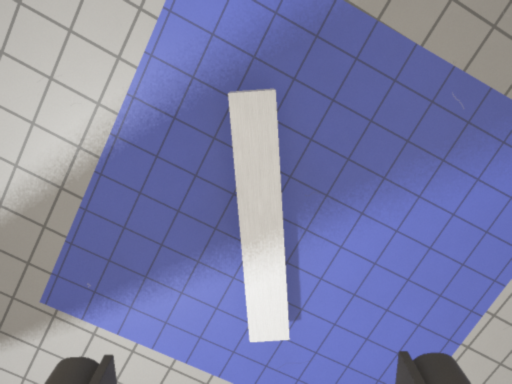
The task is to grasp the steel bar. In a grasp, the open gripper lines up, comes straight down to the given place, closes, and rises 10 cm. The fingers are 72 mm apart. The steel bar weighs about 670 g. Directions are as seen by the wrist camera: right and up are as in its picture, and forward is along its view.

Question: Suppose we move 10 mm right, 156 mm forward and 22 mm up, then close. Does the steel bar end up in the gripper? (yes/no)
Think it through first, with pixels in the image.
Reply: Open fingertips: (215, 229) and (328, 228)
Their height above the table: 10 mm
Way in: clear.
The fingers overlap it by 10 mm from their tips.
Width at the pads: 26 mm
Once gripped, the pads press on it head-on.
Weight: about 670 g
Center of mass: (261, 222), 5 mm horizontally from the middle of where it's gripped
The pads can hold that.
Answer: yes

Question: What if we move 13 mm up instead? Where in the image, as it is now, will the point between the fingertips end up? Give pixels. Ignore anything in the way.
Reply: (256, 317)

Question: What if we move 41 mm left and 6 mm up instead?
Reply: (97, 347)

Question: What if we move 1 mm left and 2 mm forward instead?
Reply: (250, 367)

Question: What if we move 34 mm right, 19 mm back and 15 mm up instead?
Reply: (415, 335)
